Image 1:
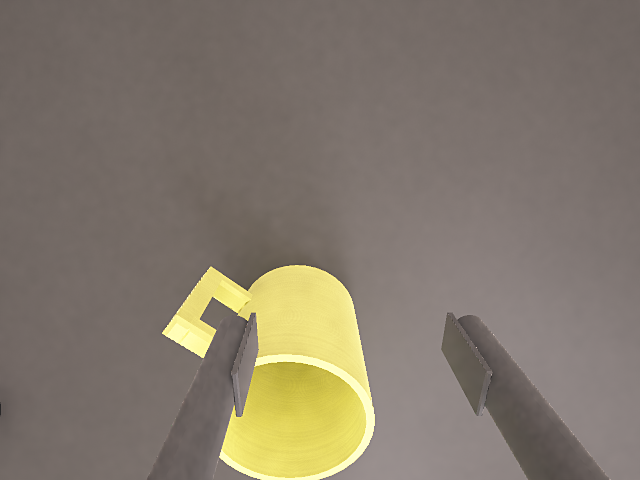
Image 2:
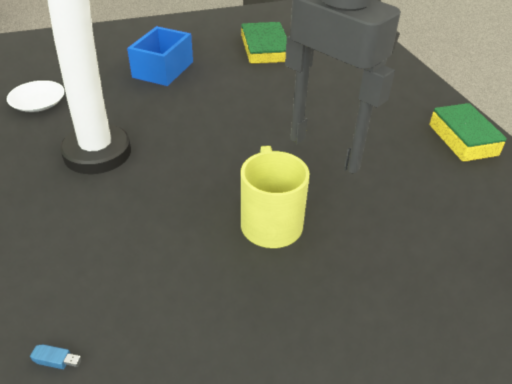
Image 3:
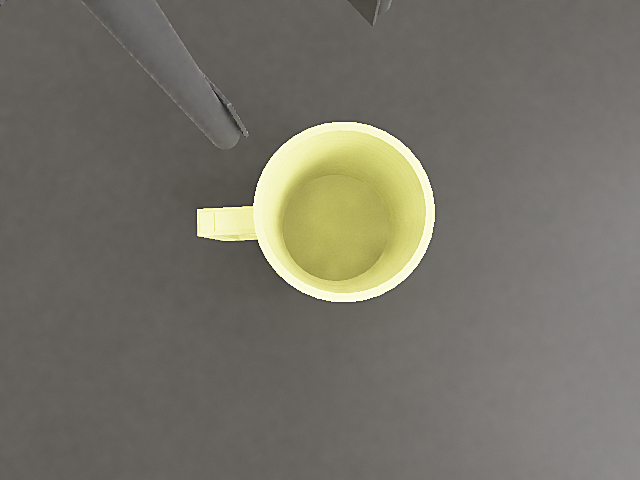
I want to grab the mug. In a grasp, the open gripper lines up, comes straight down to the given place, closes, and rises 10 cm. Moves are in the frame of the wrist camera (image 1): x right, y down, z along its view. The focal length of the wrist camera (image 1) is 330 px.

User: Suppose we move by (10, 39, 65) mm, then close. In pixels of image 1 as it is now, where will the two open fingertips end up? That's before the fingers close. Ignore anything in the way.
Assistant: (299, 369) and (417, 369)

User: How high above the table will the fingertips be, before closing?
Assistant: 42 mm

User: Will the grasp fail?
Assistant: No.

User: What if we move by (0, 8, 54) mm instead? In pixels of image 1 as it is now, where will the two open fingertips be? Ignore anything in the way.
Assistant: (277, 317) and (404, 317)

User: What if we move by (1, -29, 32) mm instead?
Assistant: (274, 246) and (419, 246)

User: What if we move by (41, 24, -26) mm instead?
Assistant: (394, 449) and (635, 448)

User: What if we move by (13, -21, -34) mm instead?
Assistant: (284, 281) and (550, 281)

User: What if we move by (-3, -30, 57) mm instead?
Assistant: (272, 243) and (396, 243)

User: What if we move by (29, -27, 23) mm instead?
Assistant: (338, 249) and (492, 249)

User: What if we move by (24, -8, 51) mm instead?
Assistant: (326, 287) and (454, 287)

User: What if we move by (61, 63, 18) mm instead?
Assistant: (419, 478) and (579, 477)
